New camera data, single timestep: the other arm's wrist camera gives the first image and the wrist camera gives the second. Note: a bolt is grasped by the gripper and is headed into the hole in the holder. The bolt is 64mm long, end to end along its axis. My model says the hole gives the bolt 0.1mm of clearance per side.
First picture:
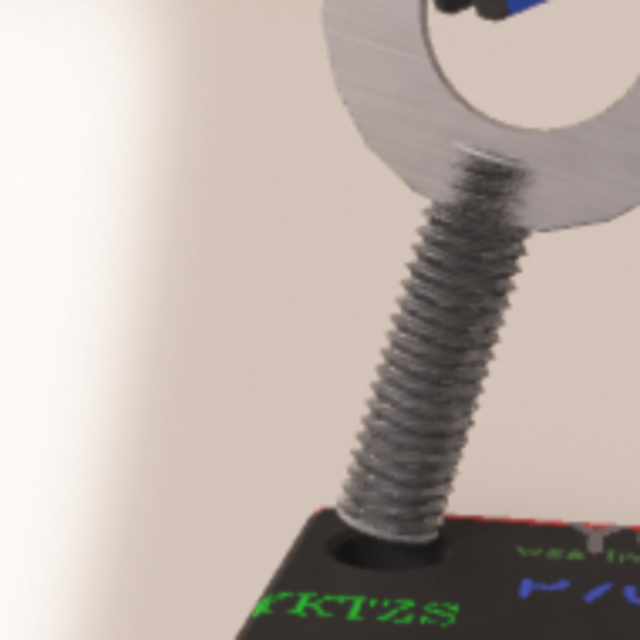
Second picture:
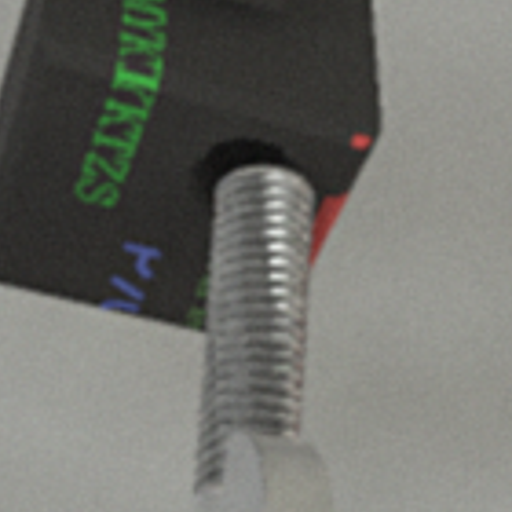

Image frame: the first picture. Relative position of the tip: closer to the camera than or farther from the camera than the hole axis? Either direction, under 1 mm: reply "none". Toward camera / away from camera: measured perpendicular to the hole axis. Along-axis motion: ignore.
Farther
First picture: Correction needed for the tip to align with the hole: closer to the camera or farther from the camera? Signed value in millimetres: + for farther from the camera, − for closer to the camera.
-2.0
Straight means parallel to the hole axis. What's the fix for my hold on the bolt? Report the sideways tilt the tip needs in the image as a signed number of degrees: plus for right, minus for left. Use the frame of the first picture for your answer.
15°
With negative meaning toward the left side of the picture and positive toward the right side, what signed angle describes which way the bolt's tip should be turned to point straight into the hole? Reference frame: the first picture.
+15°
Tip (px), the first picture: [386, 522]
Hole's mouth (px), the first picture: [388, 547]
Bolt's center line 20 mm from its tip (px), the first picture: [449, 315]
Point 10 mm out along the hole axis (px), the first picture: [390, 440]
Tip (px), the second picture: [265, 192]
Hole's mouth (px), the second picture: [245, 181]
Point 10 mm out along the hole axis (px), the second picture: [245, 248]
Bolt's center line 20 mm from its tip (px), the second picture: [254, 366]
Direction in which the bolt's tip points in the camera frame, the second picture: [0.06, -0.88, 0.47]
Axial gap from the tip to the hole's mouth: 1.6 mm
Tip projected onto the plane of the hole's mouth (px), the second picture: [265, 181]
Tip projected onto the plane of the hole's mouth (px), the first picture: [386, 539]
